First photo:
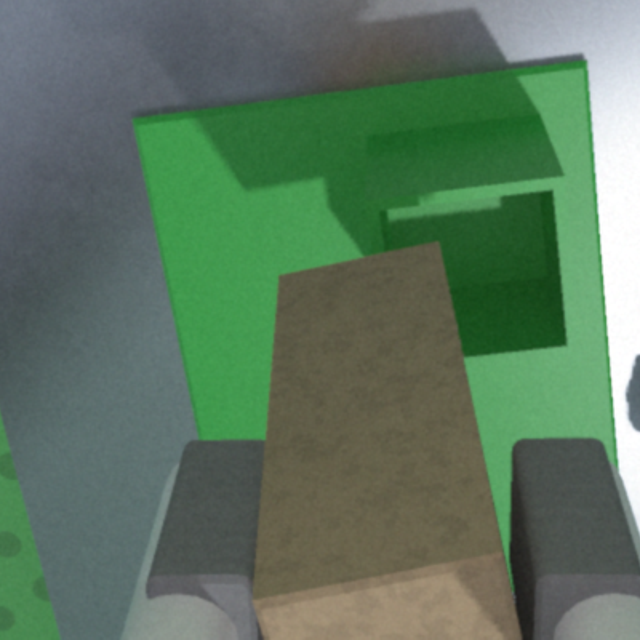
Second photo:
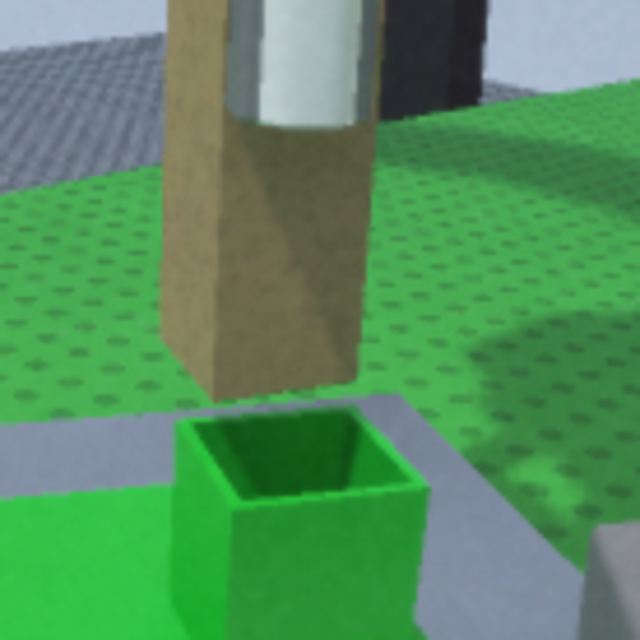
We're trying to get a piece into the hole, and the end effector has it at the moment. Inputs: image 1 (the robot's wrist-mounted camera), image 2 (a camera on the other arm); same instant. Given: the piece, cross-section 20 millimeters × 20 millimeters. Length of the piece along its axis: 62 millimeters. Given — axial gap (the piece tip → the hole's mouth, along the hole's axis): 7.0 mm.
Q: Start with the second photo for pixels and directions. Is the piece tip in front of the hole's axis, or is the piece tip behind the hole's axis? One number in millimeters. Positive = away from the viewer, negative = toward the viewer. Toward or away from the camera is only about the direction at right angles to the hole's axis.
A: 11.7
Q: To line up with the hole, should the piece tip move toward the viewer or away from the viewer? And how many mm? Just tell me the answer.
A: Toward, 11.7 mm
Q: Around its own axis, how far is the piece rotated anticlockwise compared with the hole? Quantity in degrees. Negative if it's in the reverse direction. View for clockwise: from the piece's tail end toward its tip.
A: 5
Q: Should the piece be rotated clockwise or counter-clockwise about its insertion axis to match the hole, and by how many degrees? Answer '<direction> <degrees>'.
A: clockwise 5
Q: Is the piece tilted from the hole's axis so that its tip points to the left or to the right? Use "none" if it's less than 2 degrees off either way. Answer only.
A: none
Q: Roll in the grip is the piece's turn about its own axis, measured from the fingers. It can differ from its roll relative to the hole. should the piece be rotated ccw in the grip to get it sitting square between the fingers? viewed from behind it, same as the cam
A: no
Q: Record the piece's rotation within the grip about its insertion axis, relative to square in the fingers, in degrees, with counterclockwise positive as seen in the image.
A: +11°
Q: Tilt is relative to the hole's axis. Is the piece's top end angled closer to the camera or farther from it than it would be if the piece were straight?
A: It's angled closer to the camera.
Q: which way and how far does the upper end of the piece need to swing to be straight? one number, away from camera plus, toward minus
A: +3°
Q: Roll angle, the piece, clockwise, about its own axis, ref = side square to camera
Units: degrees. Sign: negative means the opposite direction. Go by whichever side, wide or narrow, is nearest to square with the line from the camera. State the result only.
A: -24
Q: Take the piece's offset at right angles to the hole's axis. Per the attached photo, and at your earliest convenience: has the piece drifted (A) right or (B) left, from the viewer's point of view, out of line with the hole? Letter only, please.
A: B
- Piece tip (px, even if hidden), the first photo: (375, 327)
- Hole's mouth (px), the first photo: (474, 279)
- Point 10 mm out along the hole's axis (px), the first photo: (480, 313)
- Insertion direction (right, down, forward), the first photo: [0.02, -0.35, 0.94]
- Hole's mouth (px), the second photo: (298, 452)
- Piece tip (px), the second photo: (255, 362)
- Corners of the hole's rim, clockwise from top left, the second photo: (190, 423), (347, 409), (413, 482), (241, 501)
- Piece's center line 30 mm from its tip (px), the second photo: (266, 143)
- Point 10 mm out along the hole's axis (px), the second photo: (303, 379)
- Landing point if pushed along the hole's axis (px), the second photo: (252, 411)
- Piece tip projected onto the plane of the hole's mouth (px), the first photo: (375, 303)
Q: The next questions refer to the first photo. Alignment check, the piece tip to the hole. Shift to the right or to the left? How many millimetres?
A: Right, 13.0 mm
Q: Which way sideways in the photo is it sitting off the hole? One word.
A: left
